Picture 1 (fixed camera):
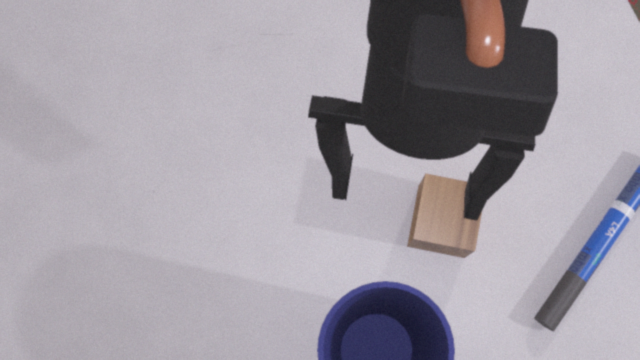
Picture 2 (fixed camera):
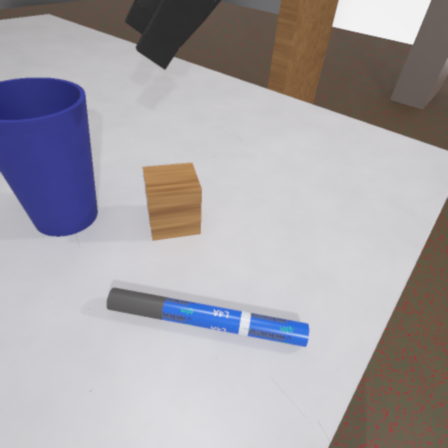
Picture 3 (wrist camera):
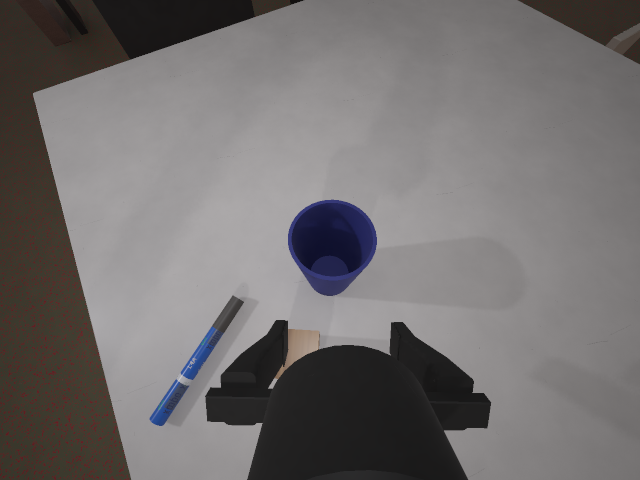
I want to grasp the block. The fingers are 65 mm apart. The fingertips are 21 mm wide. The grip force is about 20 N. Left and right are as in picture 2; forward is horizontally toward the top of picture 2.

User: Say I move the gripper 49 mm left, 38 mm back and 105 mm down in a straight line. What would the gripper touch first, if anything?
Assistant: The cup
